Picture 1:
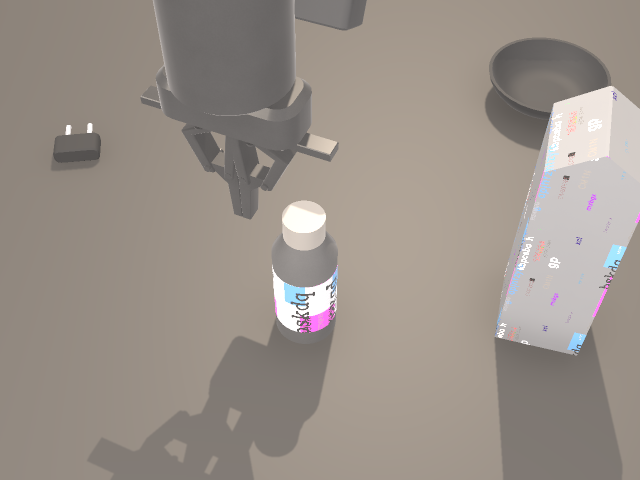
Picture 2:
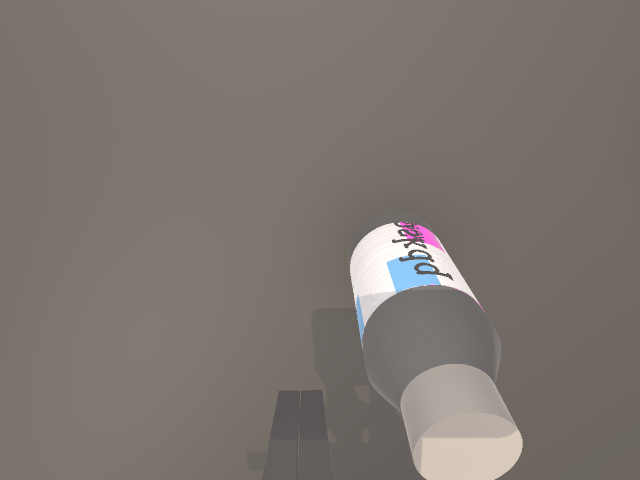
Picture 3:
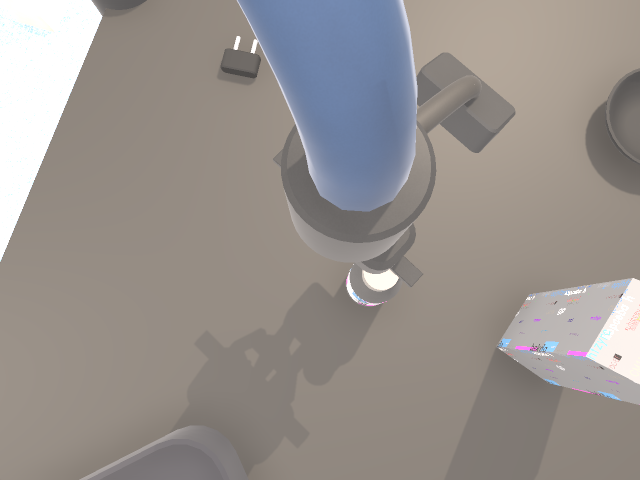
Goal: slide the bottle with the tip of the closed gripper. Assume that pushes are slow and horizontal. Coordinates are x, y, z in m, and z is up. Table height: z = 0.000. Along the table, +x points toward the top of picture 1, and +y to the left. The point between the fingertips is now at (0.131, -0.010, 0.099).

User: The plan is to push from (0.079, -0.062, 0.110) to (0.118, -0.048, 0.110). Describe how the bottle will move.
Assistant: It starts to tip over.
